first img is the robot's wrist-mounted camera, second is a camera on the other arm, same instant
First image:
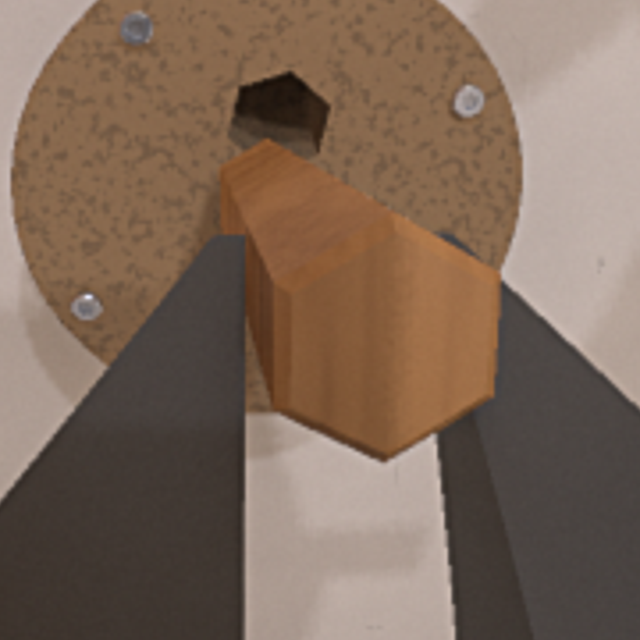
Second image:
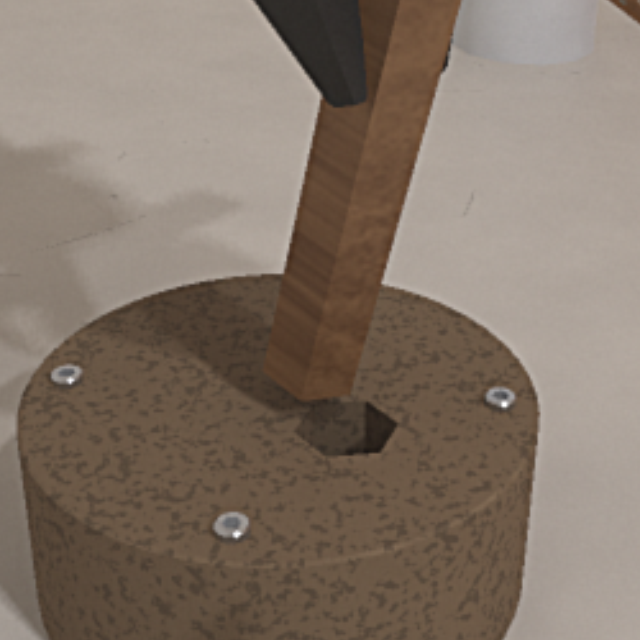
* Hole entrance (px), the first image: [279, 122]
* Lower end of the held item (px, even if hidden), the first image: [266, 192]
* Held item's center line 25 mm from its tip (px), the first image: [282, 212]
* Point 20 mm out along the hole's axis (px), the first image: [285, 160]
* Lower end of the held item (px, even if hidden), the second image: [310, 369]
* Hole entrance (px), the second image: [346, 427]
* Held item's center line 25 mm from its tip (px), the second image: [334, 272]
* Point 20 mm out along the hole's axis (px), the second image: [348, 336]
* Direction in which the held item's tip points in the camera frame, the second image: [-0.22, 0.75, 0.62]
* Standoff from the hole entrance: 7.2 mm
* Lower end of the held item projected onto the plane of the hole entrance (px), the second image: [310, 401]
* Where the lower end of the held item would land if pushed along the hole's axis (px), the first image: [265, 177]
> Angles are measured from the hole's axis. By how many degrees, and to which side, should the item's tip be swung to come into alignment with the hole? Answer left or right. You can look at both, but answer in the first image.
5 degrees, right
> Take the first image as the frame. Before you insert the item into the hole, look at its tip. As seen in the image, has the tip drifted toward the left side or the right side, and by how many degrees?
The left side, 5 degrees
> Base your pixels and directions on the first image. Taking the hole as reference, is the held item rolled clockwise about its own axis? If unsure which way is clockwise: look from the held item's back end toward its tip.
No
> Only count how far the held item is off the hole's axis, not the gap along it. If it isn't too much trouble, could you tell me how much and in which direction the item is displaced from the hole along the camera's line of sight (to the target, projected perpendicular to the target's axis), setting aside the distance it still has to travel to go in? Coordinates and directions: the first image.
10.6 mm away from the camera
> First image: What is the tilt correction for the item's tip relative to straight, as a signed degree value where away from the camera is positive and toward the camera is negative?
-15°
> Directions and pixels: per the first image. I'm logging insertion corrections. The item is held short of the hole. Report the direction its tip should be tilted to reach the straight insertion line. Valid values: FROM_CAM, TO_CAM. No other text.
TO_CAM
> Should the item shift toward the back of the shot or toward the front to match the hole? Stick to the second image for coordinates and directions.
Toward the front
